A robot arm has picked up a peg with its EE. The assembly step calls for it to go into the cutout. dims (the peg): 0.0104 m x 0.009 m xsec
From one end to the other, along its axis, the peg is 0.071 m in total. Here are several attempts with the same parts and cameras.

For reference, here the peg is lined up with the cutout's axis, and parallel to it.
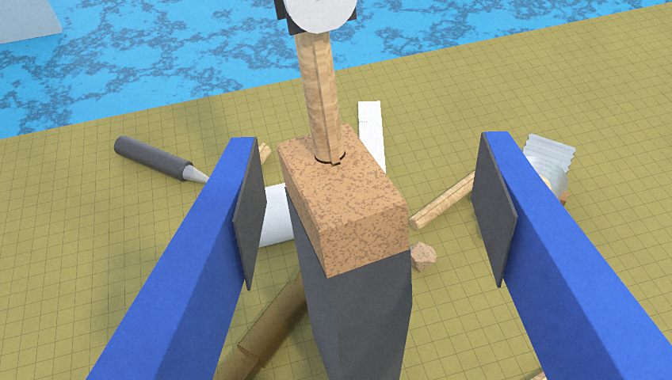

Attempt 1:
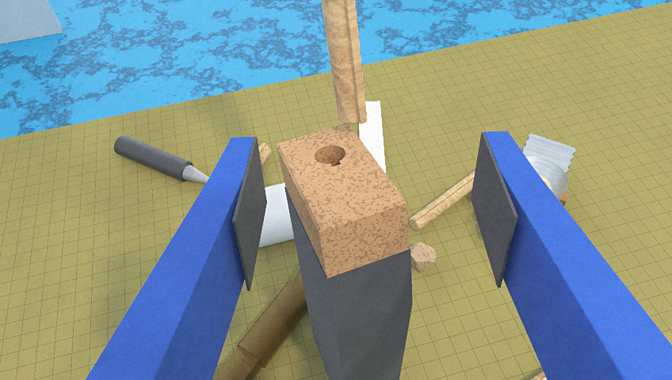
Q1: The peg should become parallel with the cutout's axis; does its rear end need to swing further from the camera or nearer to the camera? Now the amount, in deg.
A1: Nearer, 3 degrees
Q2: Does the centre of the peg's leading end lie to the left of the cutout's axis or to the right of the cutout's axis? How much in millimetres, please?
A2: Right, 8 mm
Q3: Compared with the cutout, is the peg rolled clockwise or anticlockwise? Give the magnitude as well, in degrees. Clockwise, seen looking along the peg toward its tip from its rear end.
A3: Anticlockwise, 15 degrees
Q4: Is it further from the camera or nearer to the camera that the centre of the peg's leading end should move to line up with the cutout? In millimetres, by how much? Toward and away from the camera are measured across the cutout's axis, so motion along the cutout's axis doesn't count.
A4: Nearer, 10 mm
